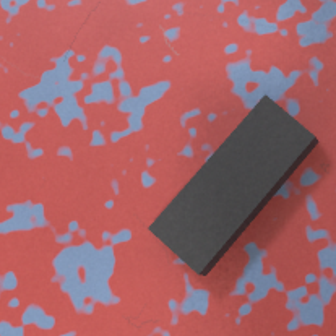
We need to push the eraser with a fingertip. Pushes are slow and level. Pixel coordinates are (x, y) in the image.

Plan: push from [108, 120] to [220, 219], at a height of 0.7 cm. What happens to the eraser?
It slides, and turns counterclockwise by about 45° (seen from above).
